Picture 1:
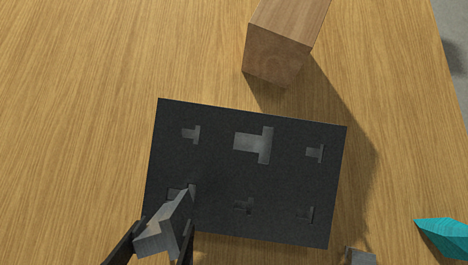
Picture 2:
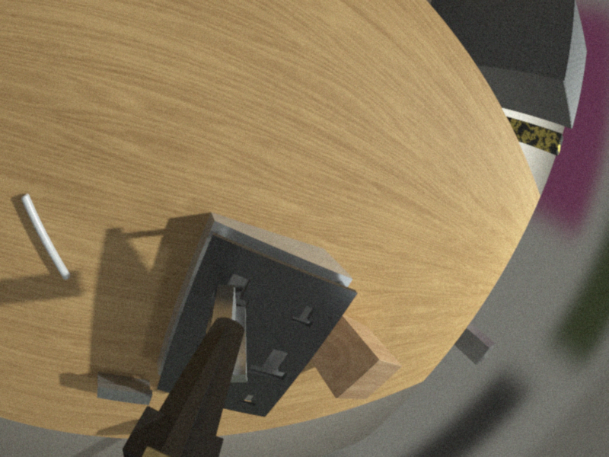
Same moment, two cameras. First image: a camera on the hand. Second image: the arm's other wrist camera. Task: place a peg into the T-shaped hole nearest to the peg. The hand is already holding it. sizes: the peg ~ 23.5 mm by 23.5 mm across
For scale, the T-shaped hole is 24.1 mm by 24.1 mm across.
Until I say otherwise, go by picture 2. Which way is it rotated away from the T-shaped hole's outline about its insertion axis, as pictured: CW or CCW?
CCW
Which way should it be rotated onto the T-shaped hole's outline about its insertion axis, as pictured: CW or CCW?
CW
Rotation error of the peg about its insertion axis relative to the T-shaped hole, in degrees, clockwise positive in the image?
-25.3
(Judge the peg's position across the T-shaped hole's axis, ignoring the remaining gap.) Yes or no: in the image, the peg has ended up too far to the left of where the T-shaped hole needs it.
Yes
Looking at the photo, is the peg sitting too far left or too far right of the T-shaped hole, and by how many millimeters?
Too far left, 4.3 mm
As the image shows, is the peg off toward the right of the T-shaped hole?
No
